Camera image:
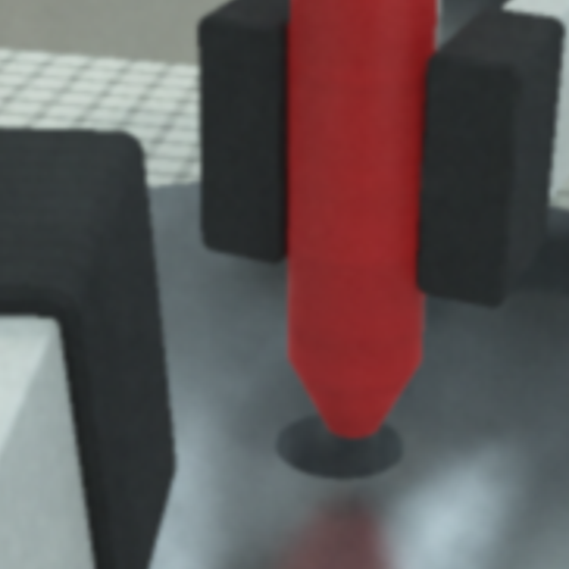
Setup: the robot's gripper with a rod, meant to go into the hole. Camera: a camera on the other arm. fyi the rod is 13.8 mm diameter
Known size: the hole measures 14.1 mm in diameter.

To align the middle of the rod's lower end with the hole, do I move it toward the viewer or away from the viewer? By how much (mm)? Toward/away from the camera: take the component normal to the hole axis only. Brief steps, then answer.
Tip at (352, 424), hole at (340, 445)
Gap along the axis ≈ 5.0 mm
Pushed straight in, it lands at (350, 465)
Its miss has a component of 19.8 px toward the viewer
Scale that way ≈ 4.79 px/mm
Offset = 19.8 / 4.79 = 4.1 mm
So: away, 4.1 mm
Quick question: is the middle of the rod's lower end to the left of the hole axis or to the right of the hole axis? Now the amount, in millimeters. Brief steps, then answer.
Tip at (352, 424), hole at (340, 445)
Gap along the axis ≈ 5.0 mm
Pushed straight in, it lands at (350, 465)
Its miss has a component of 11.7 px to the right
Scale that way ≈ 9.29 px/mm
Offset = 11.7 / 9.29 = 1.3 mm
So: right, 1.3 mm
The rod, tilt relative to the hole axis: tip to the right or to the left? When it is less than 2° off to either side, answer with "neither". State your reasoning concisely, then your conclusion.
Tip at (352, 424)
30 mm back along its center line: (360, 155)
If it were straight, that would be at (367, 156)
The difference has a component of 7.1 px to the left
At about 10.26 px/mm, that's 7.1 / 10.26 = 0.7 mm
Its back end leans asin(0.7 / 30) = 1° that way, so its tip points to the right
So: neither
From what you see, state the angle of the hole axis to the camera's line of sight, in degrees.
59°
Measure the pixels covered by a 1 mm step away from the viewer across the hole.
4.7
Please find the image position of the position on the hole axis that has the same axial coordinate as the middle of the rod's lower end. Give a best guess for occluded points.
(342, 404)
